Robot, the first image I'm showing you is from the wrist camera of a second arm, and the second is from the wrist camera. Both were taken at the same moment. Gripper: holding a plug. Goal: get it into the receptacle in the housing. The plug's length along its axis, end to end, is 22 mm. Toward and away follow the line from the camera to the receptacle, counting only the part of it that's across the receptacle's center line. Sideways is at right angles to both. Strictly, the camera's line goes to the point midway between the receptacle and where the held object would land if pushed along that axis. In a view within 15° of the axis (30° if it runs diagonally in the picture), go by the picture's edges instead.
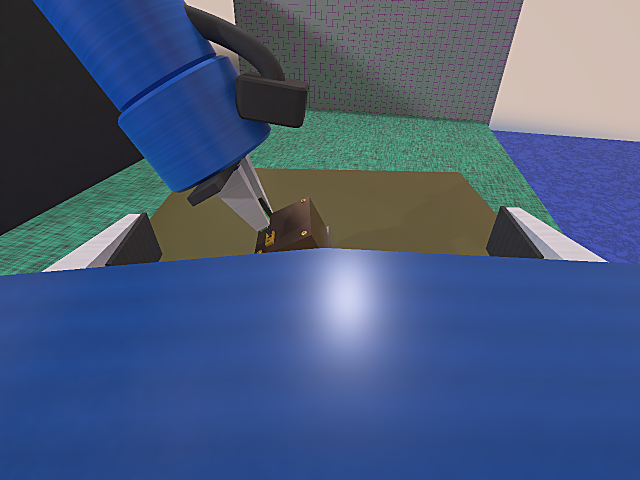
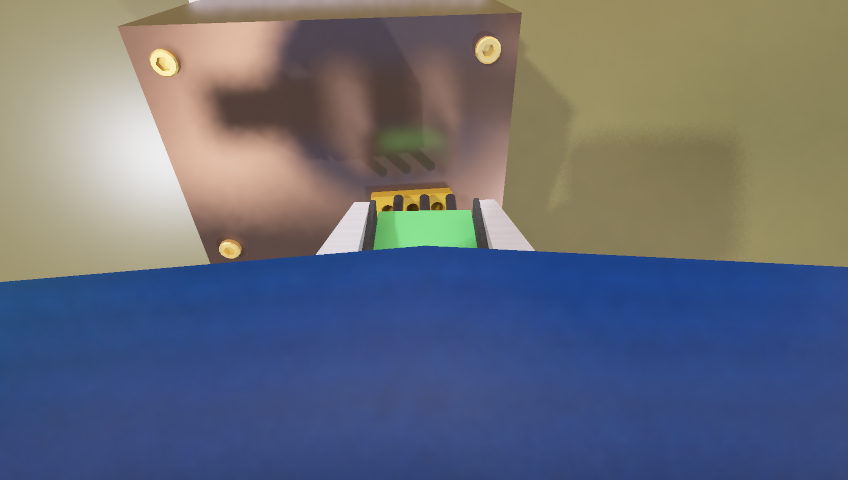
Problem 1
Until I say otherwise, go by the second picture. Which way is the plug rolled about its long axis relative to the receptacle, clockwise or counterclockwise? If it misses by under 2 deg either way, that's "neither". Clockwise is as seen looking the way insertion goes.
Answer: neither

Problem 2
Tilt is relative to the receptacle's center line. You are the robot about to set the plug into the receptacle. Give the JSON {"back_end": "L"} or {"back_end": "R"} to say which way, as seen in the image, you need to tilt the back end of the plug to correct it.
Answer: {"back_end": "R"}

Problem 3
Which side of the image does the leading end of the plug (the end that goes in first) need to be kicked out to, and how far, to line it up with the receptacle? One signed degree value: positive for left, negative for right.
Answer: 5°

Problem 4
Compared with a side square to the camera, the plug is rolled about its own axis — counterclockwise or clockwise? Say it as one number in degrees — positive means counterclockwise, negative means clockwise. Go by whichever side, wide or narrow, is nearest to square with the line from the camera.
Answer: 0

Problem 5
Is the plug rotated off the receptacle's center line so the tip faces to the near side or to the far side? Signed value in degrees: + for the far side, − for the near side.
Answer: -2

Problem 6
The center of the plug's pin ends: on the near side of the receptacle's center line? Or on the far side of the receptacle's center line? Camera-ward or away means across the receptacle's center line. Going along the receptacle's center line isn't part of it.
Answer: Near side

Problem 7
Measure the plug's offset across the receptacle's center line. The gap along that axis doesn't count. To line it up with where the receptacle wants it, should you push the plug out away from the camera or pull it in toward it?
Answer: Push out
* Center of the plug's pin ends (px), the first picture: (271, 233)
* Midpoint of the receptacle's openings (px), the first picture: (269, 236)
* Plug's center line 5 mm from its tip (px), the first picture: (268, 228)
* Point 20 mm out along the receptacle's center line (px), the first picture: (255, 217)
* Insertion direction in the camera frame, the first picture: [0.43, 0.74, 0.52]
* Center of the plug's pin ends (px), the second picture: (424, 198)
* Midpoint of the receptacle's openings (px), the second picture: (412, 209)
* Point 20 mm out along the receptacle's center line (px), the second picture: (421, 270)
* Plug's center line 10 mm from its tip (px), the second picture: (425, 228)
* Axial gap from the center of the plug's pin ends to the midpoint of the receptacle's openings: 3 mm
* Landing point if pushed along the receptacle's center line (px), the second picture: (423, 191)
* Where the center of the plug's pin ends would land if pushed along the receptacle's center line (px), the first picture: (273, 236)
